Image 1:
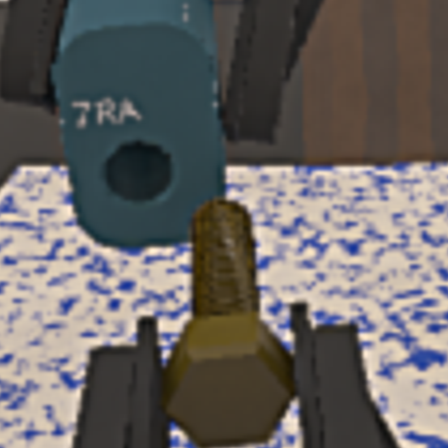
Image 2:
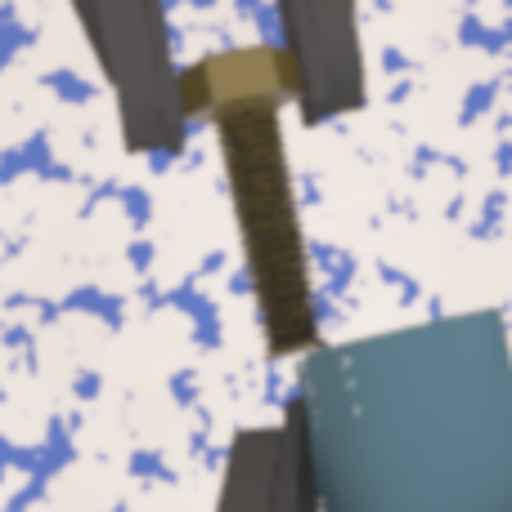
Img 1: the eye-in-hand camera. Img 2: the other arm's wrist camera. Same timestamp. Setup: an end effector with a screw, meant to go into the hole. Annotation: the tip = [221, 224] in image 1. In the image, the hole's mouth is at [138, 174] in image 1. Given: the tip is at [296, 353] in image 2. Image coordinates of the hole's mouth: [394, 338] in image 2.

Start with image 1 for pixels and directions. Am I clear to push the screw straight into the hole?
Not yet. Shift the screw 10 mm to the left and 6 mm toward the viewer. Then slide it straight in.
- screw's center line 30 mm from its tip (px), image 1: [228, 382]
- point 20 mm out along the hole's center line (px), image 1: [130, 270]
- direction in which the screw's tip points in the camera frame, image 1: [-0.07, -0.30, 0.95]
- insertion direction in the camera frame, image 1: [-0.06, -0.32, 0.95]
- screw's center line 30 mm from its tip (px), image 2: [239, 87]
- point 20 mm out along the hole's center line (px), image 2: [352, 152]
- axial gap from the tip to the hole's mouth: 1 mm
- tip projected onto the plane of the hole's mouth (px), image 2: [298, 364]
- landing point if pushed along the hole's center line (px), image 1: [221, 219]
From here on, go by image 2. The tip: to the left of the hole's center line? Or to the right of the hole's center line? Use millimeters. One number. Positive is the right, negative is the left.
-10
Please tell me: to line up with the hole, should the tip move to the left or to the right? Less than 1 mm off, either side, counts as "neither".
right
